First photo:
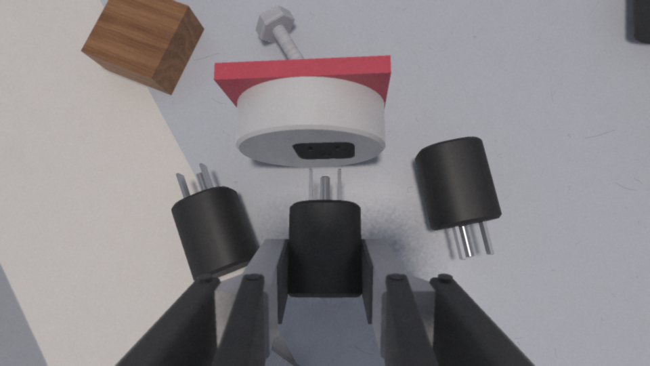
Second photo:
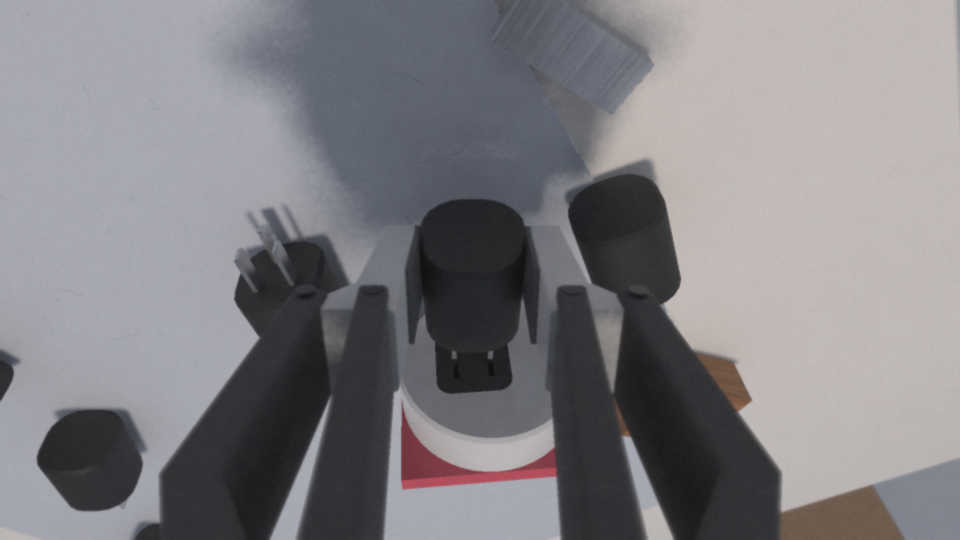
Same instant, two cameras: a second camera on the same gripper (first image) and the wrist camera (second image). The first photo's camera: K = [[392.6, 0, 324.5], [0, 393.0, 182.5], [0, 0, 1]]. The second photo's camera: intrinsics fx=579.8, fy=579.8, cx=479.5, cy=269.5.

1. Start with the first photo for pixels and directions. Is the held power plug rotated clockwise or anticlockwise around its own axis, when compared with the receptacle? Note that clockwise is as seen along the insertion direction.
Clockwise

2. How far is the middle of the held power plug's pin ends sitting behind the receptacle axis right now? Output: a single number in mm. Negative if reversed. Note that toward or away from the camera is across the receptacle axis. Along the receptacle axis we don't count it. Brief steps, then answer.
The first photo: tip at [325, 173], receptacle at [324, 151]
The second photo: tip at [472, 339], receptacle at [472, 358]
Let g be the gap along the axis, d the offset away from the first photo's camera, and s the offset to the right in the first photo
s ≈ 0.1 mm
In the first photo it looks 10.2 mm out along the axis: 0.97 g + 0.26 d = 10.2
In the second photo it looks 6.5 mm out along the axis: 0.6 g + 0.8 d = 6.5
Solving: g = 10.4 mm, d = 0.3 mm
Answer: 0.3

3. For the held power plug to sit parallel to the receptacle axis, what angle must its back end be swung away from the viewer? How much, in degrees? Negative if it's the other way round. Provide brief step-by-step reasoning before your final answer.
If it were straight, the held power plug would be seen about 78° from end-on
It's seen about 74° from end-on
Its back end leans 78 - 74 = 4° toward the viewer, so its tip points away from the viewer
Answer: 4
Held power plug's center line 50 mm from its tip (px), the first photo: [324, 285]
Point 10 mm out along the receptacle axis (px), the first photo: [325, 172]
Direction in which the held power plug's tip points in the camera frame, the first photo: [0.00, -0.97, 0.26]
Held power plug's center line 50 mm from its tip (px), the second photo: [472, 244]
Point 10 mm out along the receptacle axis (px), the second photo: [472, 341]
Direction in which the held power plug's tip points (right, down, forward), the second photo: [-0.01, 0.66, 0.75]
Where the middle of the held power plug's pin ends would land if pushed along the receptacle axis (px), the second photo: [472, 357]
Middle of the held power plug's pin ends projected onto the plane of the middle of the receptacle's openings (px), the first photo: [325, 151]
